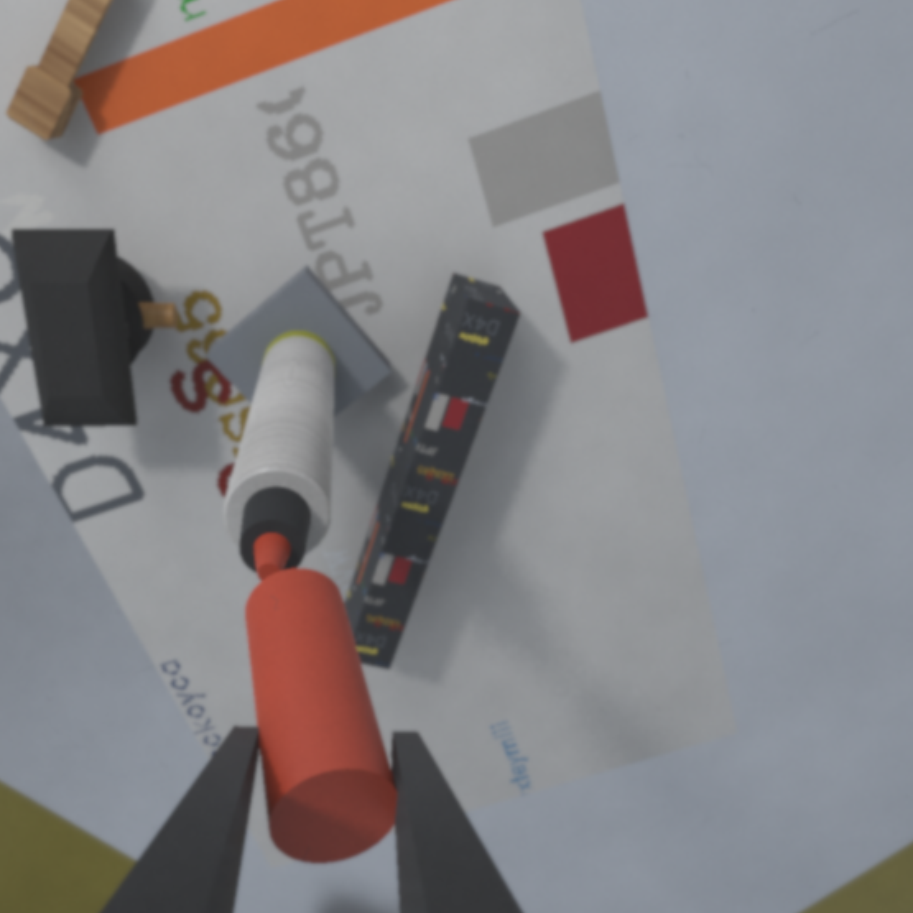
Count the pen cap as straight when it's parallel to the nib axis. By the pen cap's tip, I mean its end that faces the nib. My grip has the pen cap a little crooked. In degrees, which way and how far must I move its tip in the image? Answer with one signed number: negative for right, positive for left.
-10°
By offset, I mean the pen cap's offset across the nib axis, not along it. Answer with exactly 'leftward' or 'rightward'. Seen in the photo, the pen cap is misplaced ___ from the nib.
rightward
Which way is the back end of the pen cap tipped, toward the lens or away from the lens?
Away from the lens
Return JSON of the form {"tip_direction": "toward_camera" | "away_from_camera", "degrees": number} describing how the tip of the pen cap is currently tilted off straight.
{"tip_direction": "toward_camera", "degrees": 2}
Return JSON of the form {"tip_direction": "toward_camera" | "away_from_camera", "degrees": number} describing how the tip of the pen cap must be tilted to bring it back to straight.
{"tip_direction": "away_from_camera", "degrees": 2}
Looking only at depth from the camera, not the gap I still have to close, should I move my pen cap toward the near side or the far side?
Toward the near side.
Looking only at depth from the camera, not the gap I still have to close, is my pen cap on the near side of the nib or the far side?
It's on the far side.
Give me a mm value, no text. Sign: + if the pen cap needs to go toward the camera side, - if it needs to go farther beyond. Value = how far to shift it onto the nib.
1
